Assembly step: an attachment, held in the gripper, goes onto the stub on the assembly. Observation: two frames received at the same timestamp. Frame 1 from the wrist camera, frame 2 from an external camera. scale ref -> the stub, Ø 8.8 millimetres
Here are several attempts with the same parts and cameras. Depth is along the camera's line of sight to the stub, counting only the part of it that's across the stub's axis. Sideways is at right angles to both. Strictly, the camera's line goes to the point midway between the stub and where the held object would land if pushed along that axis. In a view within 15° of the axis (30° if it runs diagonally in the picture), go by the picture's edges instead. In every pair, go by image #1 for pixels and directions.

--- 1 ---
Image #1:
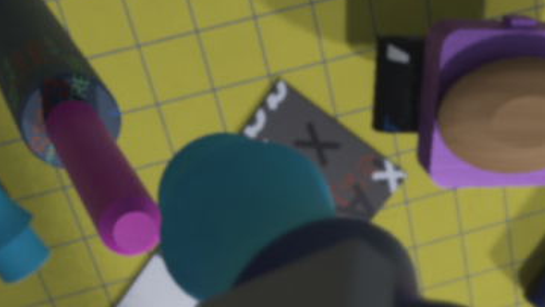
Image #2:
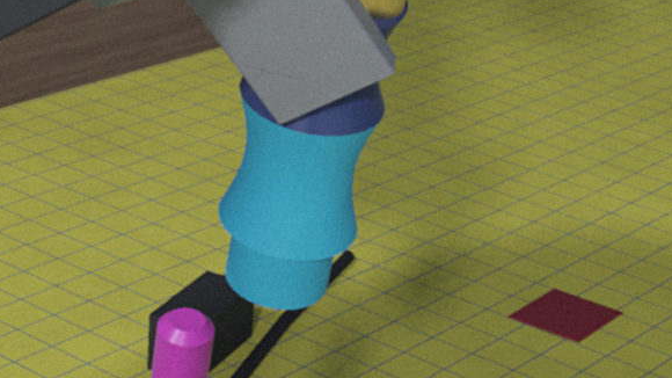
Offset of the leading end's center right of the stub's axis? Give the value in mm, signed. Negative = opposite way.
9.0
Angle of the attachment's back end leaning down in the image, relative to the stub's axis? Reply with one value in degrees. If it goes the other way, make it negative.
-2
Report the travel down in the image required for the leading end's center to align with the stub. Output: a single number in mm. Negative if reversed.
8.4
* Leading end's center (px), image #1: (219, 193)

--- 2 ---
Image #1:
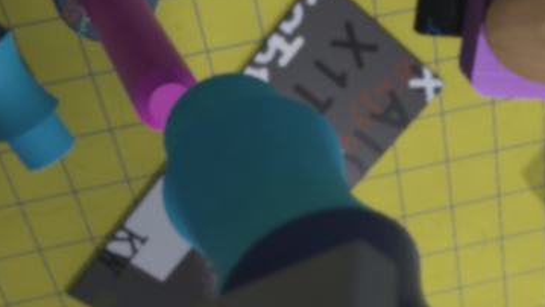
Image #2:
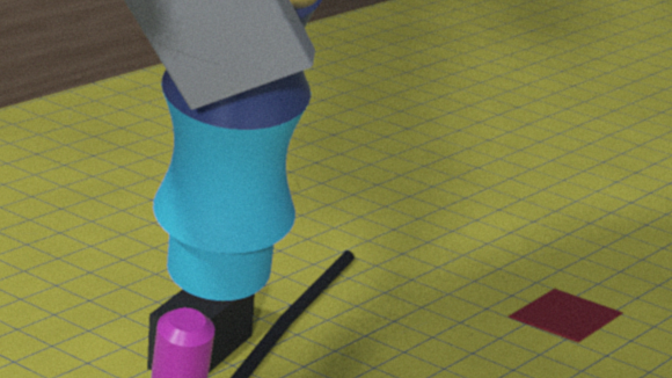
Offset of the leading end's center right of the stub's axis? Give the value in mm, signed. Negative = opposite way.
4.1
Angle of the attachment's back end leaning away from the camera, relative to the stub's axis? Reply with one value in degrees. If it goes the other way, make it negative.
2
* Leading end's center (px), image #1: (227, 133)

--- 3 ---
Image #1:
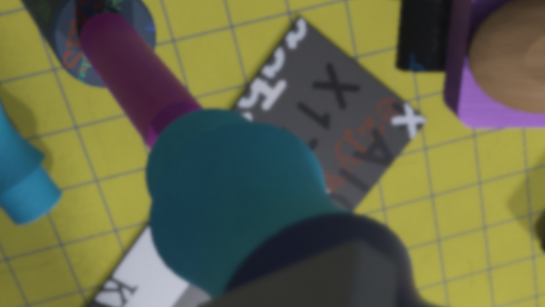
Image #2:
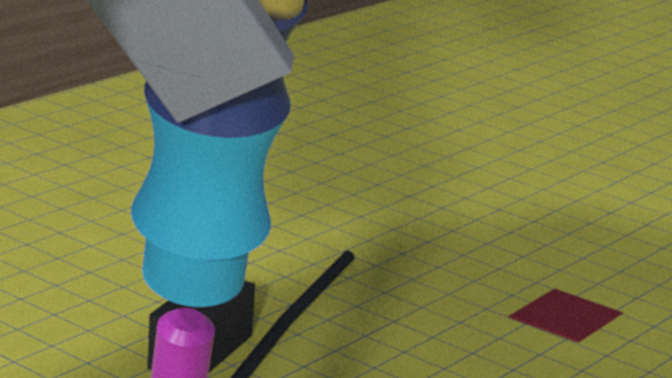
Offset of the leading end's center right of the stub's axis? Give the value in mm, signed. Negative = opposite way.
0.0
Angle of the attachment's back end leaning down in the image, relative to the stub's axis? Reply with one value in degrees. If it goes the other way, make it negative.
0
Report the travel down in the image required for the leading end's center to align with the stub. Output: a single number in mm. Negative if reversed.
0.0
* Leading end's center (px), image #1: (208, 169)

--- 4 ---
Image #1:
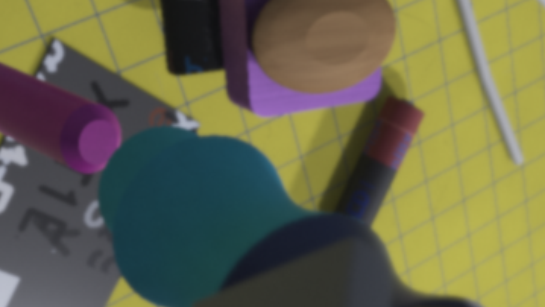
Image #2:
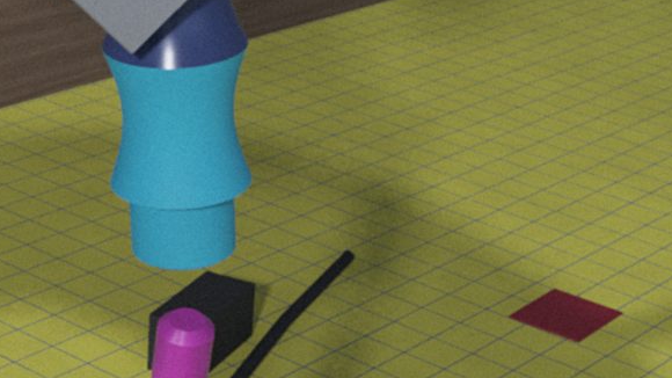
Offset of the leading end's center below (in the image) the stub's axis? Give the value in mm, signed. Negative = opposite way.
1.9
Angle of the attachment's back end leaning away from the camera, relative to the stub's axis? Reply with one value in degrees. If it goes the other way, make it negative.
-11
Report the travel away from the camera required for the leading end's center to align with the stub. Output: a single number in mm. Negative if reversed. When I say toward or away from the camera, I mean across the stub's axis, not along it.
0.1
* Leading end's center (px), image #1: (161, 188)

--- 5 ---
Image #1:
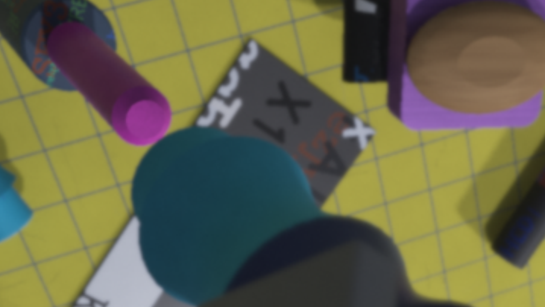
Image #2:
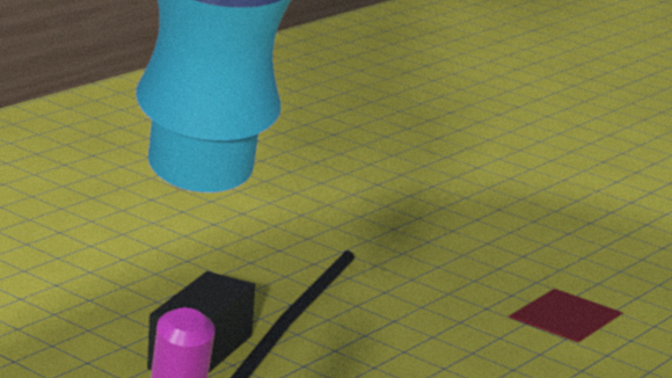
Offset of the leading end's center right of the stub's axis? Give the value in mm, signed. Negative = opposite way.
-3.0
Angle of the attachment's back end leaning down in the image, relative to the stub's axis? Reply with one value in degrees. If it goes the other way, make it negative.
0
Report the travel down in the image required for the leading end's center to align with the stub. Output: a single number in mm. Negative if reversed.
1.1
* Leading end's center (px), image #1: (193, 188)

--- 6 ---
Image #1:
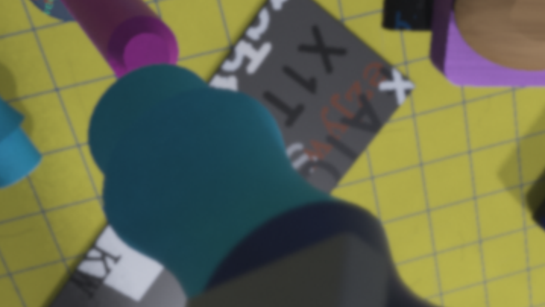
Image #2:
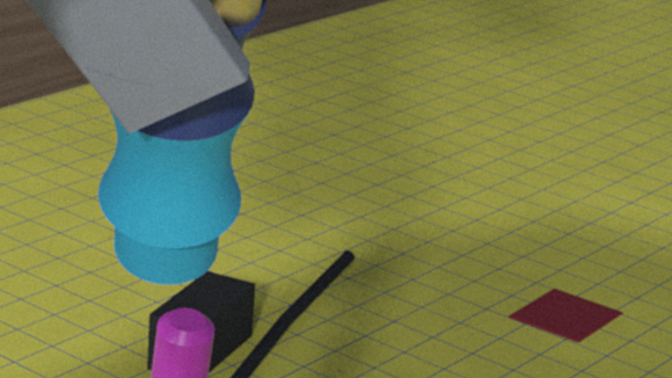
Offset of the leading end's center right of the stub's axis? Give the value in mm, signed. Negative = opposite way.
-3.4
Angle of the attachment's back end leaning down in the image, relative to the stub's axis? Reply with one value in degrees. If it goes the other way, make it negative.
8
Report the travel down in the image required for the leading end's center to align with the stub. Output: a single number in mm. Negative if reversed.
-3.1
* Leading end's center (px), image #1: (154, 127)
